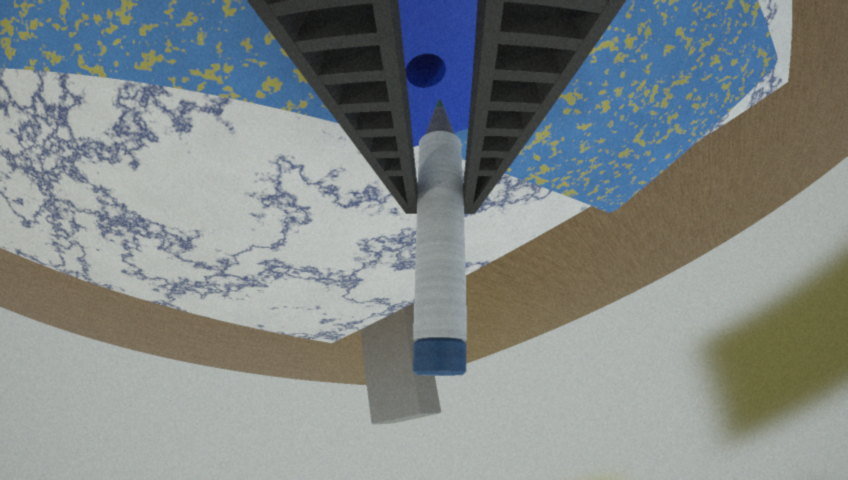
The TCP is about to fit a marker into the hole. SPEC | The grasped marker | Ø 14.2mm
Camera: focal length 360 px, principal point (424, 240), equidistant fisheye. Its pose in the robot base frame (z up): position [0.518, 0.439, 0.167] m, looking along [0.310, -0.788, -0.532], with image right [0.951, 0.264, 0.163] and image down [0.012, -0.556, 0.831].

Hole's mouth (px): (425, 71)
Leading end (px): (439, 100)
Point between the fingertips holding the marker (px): (440, 203)
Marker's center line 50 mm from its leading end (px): (440, 221)
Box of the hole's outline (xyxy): [405, 53, 445, 87]
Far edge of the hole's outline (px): (431, 86)
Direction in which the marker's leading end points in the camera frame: [0.02, -0.92, 0.39]
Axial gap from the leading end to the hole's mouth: 24.7 mm
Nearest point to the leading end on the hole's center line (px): (436, 103)
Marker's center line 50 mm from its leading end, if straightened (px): (473, 204)
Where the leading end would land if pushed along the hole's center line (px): (428, 68)

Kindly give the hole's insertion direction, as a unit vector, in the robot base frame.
[0.00, 0.00, -1.00]

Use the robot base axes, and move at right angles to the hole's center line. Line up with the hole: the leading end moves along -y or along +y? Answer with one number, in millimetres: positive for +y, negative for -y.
-1.5

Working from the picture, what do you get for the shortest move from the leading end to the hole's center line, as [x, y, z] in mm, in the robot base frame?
[-0.6, -1.5, 0.0]

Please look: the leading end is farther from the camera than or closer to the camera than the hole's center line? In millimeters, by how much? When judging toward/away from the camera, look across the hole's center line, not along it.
Closer, 0.9 mm

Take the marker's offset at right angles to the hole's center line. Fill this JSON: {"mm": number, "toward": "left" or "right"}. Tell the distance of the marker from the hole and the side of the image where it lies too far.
{"mm": 1.3, "toward": "right"}

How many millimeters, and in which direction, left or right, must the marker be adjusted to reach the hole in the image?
1.3 mm, left

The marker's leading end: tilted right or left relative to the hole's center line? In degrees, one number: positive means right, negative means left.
13

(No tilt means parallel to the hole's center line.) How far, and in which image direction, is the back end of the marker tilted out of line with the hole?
13° to the left

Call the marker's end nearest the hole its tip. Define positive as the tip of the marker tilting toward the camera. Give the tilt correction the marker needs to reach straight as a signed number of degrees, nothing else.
-7

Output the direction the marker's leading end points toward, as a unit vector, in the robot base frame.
[0.13, 0.21, -0.97]
